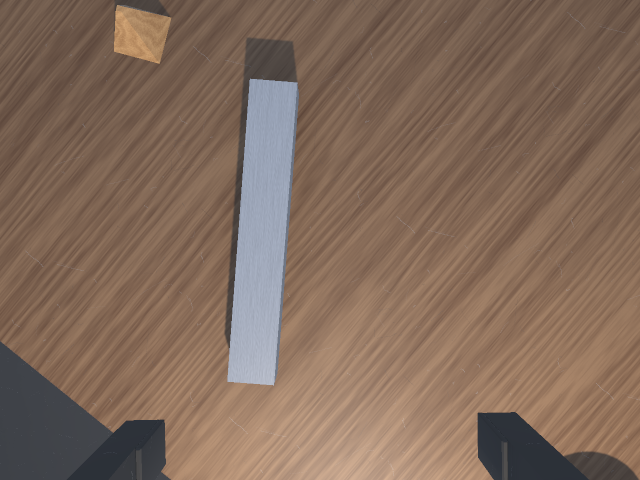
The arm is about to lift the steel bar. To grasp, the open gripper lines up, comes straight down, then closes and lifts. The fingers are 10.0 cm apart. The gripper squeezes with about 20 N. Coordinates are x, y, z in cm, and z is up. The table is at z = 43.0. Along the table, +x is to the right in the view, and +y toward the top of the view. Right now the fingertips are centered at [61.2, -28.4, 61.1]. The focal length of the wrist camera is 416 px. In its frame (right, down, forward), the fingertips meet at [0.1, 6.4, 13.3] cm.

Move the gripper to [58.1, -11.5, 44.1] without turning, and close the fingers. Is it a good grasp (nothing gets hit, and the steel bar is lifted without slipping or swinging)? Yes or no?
No

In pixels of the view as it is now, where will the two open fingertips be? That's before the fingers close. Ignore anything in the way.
[205, 89] and [344, 86]
